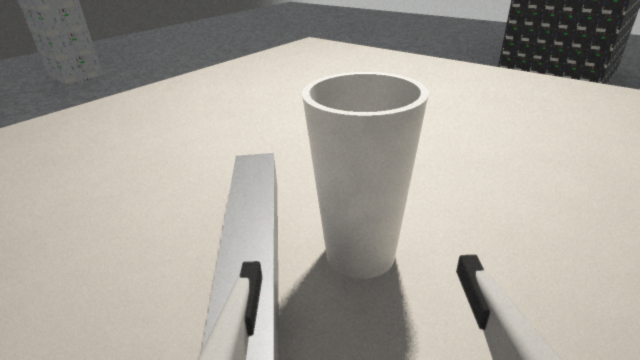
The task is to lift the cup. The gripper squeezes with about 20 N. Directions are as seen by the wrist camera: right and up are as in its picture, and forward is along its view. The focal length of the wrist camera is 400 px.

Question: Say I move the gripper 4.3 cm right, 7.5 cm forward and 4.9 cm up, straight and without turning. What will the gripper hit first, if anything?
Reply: The cup

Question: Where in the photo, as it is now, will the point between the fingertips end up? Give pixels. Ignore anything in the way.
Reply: (429, 140)

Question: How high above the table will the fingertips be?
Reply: 7.9 cm

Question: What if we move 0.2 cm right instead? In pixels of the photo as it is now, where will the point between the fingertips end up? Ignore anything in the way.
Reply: (365, 266)

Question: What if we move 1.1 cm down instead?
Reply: (359, 300)

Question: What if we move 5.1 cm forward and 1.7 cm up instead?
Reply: (348, 204)

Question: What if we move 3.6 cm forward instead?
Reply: (350, 247)

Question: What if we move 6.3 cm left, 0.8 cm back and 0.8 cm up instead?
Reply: (155, 244)

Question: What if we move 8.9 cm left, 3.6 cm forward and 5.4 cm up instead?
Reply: (137, 119)

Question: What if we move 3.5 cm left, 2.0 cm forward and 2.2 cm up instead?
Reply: (261, 197)

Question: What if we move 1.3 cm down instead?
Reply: (359, 305)
